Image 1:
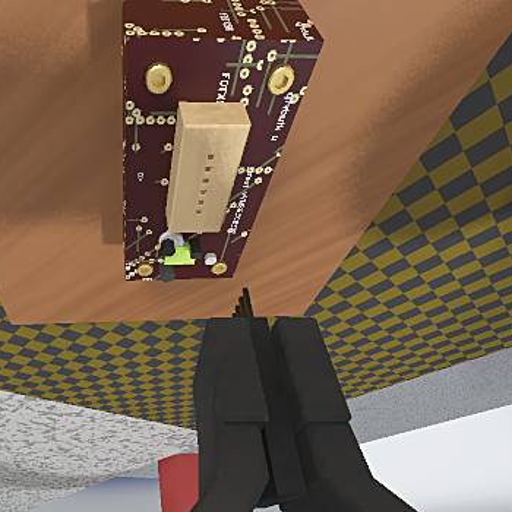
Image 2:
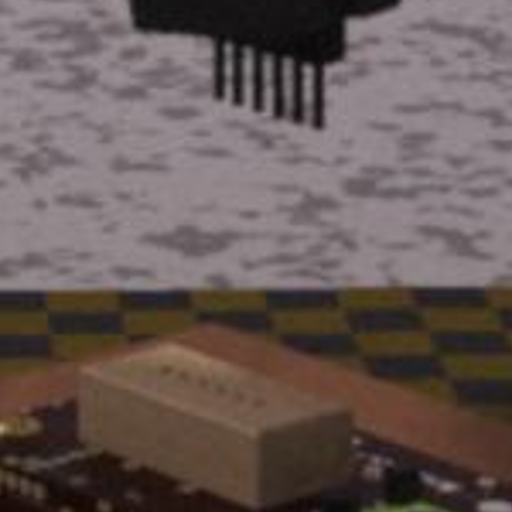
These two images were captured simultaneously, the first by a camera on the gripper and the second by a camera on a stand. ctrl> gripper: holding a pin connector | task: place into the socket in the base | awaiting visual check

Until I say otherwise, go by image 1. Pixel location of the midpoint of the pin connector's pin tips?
[235, 310]

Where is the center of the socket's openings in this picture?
[204, 187]

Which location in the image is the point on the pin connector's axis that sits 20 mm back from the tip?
[255, 420]

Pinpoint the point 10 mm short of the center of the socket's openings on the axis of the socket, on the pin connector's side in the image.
[212, 222]

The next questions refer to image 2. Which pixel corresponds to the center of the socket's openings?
[213, 385]

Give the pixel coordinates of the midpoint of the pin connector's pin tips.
[268, 114]

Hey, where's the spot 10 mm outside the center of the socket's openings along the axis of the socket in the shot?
[213, 284]

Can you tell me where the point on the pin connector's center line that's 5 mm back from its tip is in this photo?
[268, 62]

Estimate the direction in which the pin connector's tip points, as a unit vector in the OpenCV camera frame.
[0.06, 0.97, 0.25]

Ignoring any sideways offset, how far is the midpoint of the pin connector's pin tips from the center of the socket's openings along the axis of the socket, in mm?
27 mm

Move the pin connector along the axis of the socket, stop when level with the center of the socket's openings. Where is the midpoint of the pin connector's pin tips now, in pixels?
[267, 393]

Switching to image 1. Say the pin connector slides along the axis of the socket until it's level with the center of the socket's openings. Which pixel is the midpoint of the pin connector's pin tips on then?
[211, 206]

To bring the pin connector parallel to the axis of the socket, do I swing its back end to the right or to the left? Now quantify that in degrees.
2.2° right

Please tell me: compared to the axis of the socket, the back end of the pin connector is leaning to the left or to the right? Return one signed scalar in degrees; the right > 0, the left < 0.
-2.2

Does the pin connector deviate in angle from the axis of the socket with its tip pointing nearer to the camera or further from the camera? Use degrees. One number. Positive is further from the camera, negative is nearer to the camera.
-0.4

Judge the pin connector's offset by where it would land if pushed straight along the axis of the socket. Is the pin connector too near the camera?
No

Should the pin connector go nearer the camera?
Yes
